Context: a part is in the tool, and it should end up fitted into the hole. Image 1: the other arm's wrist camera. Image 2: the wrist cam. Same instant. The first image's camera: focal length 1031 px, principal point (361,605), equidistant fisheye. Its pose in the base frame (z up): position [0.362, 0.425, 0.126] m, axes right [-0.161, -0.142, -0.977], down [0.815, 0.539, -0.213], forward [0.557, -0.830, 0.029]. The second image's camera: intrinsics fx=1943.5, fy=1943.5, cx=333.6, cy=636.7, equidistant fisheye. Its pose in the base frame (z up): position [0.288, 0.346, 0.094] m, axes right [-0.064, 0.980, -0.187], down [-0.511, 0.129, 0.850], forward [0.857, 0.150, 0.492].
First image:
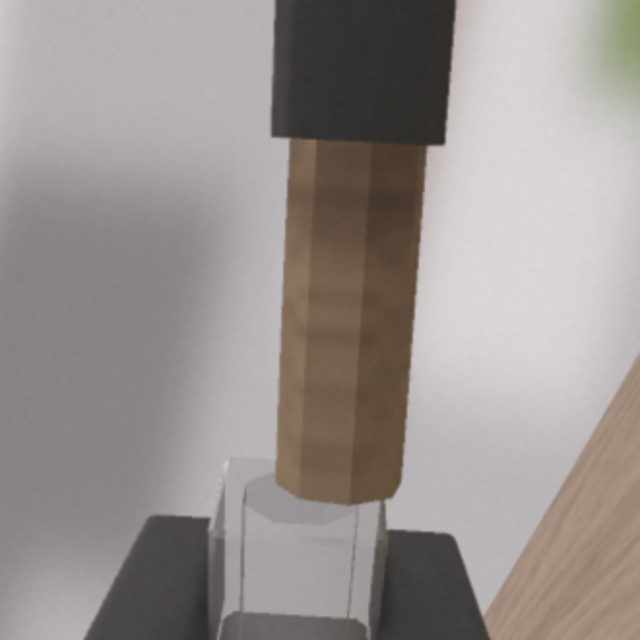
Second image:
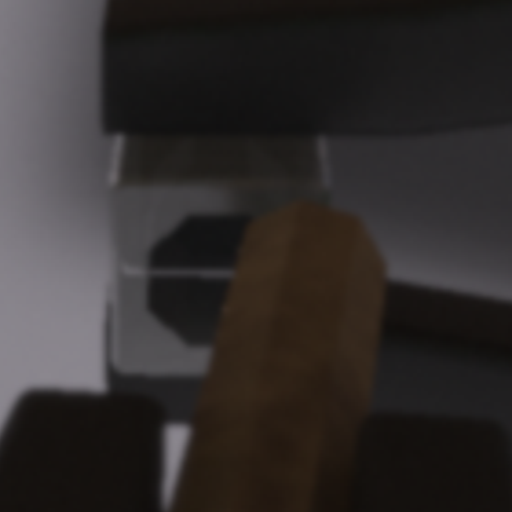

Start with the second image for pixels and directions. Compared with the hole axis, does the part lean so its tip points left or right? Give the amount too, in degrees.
right, 7°
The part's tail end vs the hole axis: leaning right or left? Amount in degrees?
left, 7°
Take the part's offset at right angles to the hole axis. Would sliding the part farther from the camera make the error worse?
No
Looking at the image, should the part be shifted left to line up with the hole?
Yes
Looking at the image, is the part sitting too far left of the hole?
No
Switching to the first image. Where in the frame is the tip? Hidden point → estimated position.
(339,482)
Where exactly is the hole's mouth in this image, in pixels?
(301,496)
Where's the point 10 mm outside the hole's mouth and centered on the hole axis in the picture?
(308,377)
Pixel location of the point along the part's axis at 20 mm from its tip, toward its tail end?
(355,203)
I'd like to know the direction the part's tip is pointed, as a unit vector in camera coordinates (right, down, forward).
[-0.06, 0.89, 0.44]
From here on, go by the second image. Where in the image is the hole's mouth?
(218,281)
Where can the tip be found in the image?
(310,270)
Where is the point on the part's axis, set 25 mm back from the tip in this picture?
(263,492)
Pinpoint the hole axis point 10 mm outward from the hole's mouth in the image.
(217,355)
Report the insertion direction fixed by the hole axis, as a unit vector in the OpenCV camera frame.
[-0.05, -0.58, 0.81]
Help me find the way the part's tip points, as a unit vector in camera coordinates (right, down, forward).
[0.08, -0.59, 0.81]
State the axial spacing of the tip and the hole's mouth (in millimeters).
4 mm
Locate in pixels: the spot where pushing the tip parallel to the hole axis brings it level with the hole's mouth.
(307,242)
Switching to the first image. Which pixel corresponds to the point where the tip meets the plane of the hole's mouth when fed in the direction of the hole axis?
(335,532)
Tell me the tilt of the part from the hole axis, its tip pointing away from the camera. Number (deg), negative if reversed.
-7
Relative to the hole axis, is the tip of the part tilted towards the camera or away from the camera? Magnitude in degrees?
towards, 7°
